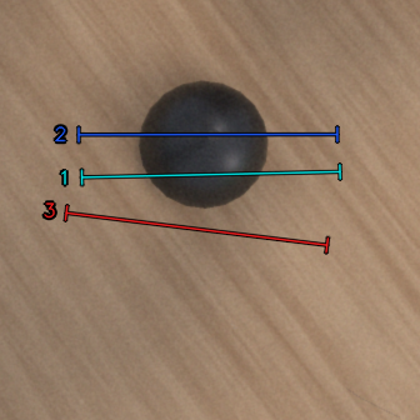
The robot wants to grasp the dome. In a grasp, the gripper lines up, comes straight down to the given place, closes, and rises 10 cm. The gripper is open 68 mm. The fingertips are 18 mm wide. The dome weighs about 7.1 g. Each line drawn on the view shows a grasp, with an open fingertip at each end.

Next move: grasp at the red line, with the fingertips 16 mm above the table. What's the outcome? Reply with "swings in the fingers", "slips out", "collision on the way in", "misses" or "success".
misses
